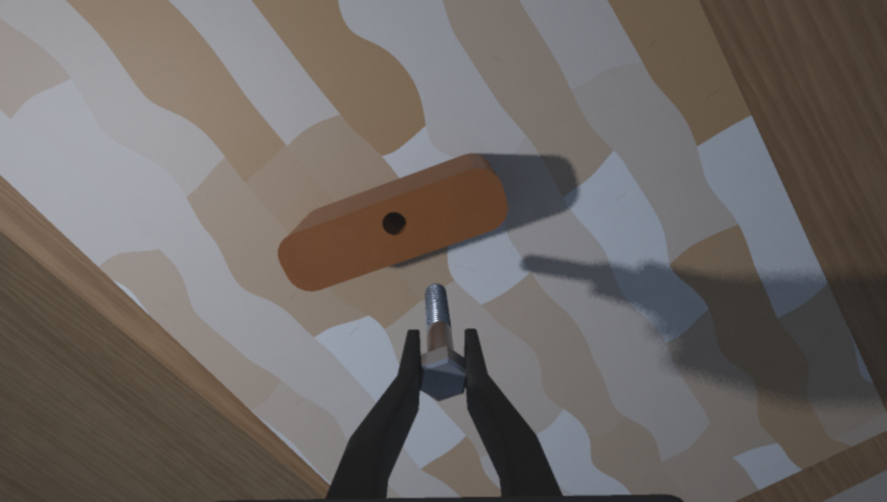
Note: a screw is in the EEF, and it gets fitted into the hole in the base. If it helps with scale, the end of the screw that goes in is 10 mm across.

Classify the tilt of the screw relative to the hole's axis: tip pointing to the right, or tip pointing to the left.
Left
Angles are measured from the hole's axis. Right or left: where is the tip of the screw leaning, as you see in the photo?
left
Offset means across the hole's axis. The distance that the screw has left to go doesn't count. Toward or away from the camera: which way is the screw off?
Away from the camera
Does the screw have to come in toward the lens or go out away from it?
in
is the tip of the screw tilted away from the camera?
no
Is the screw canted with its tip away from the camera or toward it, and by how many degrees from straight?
Tip toward the camera, 2.4°
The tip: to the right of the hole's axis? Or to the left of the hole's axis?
Right
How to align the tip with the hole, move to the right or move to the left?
Left
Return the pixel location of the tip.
[435, 292]
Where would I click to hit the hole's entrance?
[394, 223]
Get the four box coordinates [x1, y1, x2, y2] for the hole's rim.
[382, 212, 406, 235]
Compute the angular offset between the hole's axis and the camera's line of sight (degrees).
17.9°
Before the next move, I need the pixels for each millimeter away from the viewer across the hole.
2.1
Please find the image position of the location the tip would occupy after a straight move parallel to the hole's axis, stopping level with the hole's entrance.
[435, 283]
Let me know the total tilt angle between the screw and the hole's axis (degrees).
3.9°
